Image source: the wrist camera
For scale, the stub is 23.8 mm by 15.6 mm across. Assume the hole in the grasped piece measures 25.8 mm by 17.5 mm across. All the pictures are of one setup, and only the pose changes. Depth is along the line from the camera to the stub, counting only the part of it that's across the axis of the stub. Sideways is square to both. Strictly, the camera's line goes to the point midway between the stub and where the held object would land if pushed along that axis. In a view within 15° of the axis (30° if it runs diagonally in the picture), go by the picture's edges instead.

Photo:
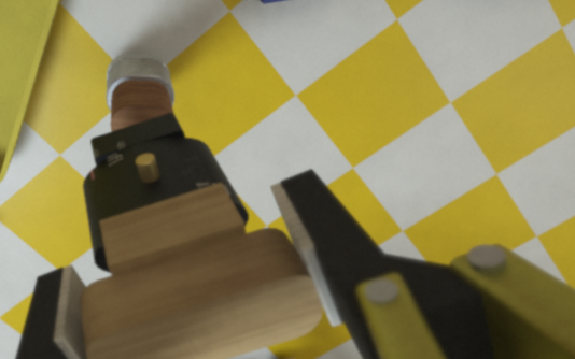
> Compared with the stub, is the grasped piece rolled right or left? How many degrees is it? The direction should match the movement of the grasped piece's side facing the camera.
left, 18°
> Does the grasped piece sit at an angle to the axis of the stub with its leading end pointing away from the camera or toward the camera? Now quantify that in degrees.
toward, 5°
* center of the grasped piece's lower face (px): (139, 150)

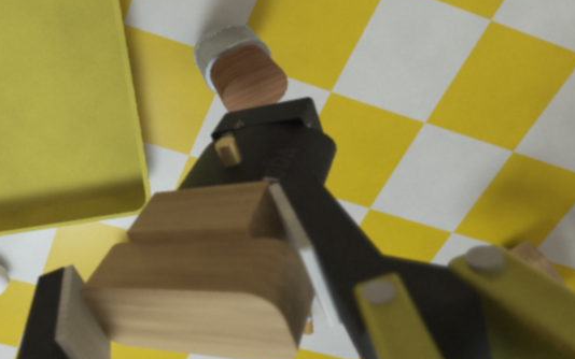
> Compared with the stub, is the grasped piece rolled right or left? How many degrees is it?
right, 2°
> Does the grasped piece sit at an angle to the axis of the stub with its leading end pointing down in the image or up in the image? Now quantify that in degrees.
up, 10°
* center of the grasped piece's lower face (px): (275, 132)

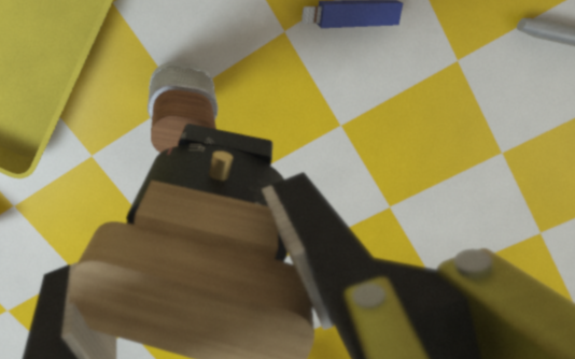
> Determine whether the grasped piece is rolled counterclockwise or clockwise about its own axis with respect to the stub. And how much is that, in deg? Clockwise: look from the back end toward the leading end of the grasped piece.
counterclockwise, 1°
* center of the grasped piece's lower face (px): (222, 158)

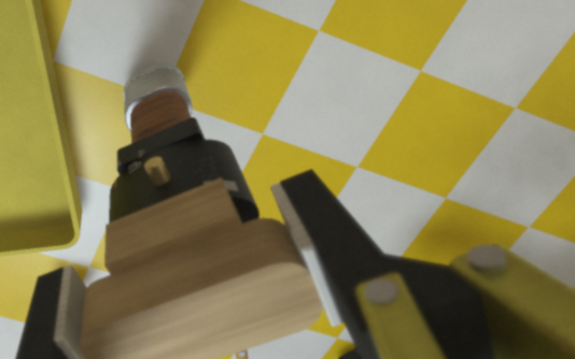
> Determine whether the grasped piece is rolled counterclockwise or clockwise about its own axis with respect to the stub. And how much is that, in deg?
0°
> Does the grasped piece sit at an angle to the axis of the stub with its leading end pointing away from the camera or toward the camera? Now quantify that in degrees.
0°
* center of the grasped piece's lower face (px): (166, 157)

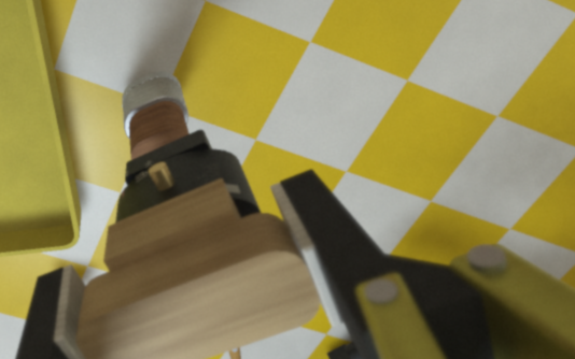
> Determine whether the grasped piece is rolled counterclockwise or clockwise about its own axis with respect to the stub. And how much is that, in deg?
counterclockwise, 2°
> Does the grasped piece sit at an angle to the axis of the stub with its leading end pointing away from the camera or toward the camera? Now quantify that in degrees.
away, 6°
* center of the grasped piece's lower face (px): (175, 170)

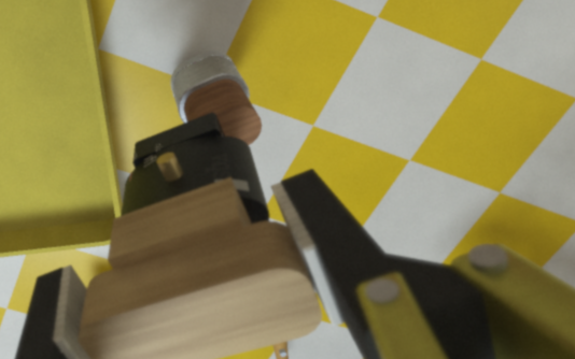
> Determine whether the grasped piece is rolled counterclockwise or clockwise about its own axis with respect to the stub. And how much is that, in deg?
0°
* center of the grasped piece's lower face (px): (185, 152)

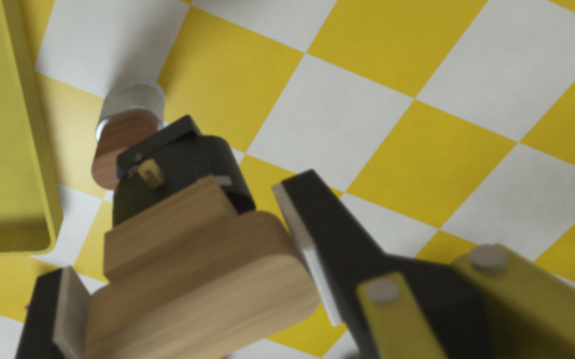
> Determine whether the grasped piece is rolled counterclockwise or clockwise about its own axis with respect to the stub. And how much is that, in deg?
counterclockwise, 8°
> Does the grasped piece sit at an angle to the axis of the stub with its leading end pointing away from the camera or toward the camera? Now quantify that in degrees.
away, 3°
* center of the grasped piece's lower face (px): (166, 157)

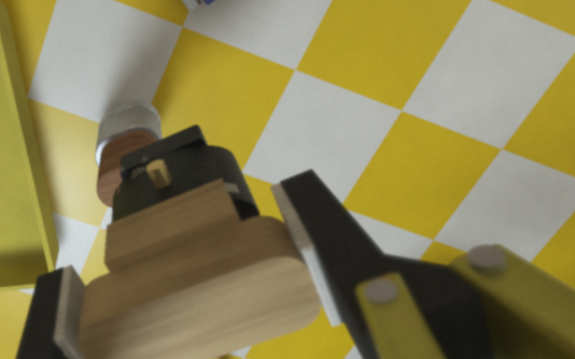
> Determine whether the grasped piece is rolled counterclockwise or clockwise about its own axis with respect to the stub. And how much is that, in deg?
0°
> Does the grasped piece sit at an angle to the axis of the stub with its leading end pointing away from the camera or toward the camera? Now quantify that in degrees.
0°
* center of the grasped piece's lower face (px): (170, 165)
